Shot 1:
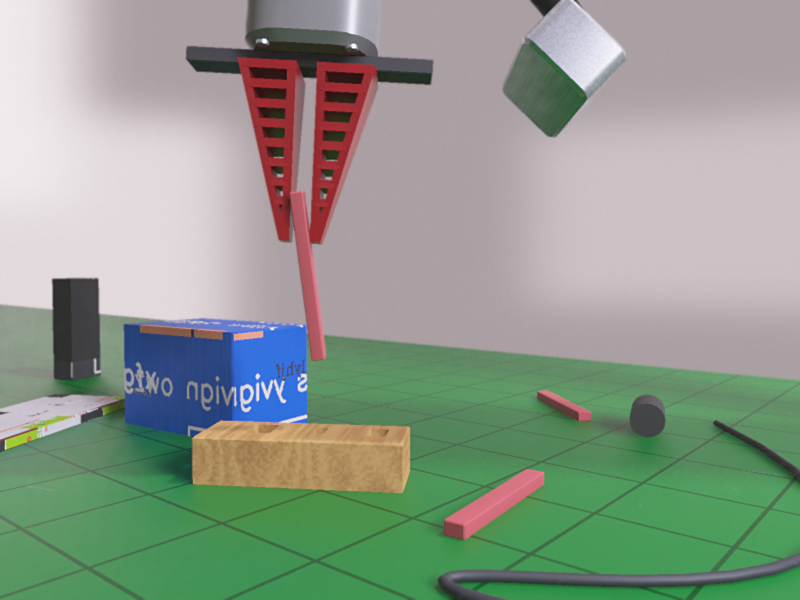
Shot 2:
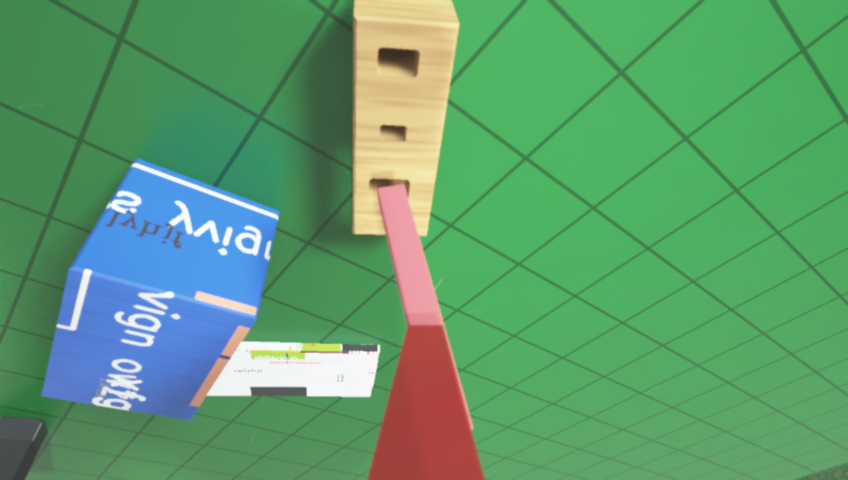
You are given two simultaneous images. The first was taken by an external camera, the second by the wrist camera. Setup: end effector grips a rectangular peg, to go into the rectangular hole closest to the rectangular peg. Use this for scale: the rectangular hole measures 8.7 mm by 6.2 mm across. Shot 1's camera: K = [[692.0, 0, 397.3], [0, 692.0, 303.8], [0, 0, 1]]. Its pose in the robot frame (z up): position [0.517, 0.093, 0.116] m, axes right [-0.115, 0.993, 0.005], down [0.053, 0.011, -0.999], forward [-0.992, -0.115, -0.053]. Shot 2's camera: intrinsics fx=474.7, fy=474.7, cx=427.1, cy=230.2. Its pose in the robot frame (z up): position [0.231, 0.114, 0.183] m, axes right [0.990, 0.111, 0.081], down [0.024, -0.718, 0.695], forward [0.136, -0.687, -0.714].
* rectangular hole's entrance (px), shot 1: x=319, y=430
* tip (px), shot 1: x=318, y=358
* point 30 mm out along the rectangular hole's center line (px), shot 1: x=319, y=358
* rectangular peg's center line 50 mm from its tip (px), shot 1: x=303, y=237
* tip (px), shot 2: x=390, y=191
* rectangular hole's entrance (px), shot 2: x=393, y=133
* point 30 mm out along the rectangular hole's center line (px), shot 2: x=396, y=191
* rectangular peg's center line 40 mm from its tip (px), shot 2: x=421, y=312
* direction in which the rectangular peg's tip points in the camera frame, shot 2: [-0.23, -0.75, 0.62]
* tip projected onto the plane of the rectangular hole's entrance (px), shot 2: x=388, y=134
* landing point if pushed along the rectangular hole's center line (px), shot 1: x=318, y=429

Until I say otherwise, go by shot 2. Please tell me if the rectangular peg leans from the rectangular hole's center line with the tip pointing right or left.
left

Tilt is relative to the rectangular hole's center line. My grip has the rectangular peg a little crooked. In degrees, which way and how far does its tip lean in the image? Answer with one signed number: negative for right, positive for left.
8.6°

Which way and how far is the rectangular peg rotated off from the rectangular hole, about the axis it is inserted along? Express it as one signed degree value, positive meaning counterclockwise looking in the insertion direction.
+6.3°

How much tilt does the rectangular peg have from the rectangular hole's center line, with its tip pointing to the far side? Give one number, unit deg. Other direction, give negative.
-6.1

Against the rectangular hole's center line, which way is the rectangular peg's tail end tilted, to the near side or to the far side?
far side

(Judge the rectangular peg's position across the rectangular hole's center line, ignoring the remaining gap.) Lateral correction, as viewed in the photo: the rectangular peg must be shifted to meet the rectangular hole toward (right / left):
Right
